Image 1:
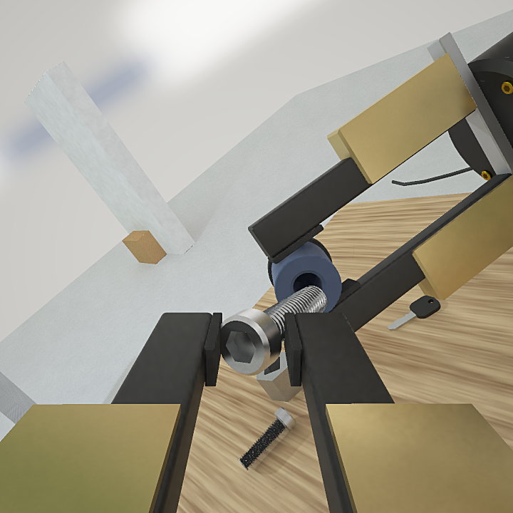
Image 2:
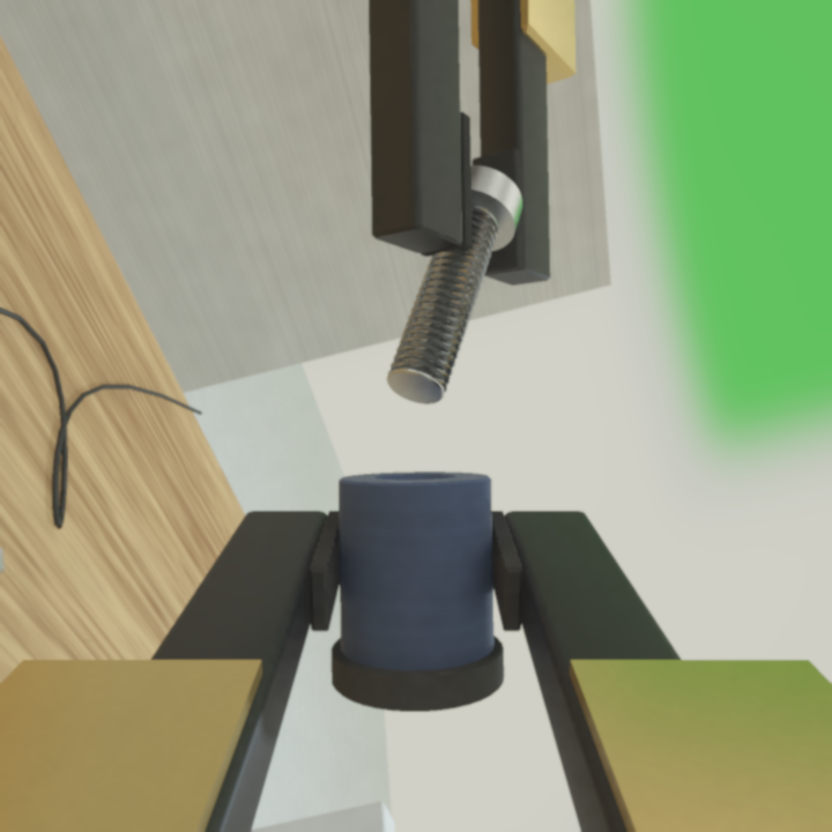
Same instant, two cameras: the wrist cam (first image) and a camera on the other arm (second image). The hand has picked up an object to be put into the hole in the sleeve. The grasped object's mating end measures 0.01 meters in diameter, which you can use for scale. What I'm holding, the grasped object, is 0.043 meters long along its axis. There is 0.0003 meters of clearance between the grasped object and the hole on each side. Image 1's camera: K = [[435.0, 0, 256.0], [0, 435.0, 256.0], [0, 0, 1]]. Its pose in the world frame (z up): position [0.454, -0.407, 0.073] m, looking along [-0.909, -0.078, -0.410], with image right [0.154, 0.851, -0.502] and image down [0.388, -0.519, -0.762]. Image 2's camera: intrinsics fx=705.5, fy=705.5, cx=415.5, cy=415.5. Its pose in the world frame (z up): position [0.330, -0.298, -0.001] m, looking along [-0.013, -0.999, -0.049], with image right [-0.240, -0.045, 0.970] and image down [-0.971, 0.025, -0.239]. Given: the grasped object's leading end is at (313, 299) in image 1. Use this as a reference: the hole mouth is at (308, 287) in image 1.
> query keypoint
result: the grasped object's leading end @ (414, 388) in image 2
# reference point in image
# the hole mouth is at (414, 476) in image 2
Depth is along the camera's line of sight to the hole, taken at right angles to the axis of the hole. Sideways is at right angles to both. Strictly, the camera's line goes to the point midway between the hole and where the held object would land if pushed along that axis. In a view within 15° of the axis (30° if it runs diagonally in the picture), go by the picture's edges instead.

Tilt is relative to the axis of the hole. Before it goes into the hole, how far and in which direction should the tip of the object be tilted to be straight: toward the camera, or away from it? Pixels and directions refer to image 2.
26.7° away from the camera
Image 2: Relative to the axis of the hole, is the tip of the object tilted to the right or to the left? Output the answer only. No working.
left
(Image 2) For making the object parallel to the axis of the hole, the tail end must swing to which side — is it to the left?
yes
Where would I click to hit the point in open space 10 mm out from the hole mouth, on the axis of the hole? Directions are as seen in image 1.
(311, 296)
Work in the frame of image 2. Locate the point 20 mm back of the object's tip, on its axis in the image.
(448, 291)
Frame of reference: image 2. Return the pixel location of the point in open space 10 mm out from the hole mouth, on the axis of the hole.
(413, 413)
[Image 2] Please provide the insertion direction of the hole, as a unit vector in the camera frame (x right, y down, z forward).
[0.01, 1.00, -0.01]
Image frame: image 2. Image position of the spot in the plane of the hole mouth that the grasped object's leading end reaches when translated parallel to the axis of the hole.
(416, 476)
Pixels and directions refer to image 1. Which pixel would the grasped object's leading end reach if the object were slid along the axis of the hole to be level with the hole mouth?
(308, 287)
